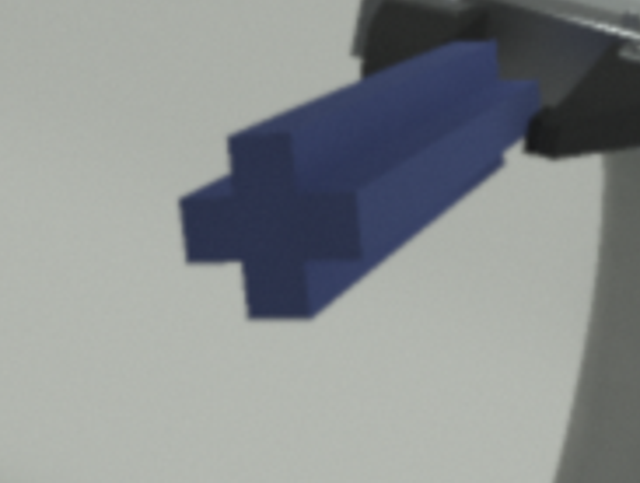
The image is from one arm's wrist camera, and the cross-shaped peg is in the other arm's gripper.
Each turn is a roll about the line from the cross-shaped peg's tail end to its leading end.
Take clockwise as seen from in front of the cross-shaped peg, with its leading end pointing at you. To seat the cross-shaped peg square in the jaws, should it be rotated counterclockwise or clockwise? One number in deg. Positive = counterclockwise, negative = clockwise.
-17
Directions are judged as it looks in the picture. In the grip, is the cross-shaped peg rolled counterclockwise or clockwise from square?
counterclockwise
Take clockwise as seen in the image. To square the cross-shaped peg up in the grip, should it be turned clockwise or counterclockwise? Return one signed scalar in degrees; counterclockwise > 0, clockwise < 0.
-17
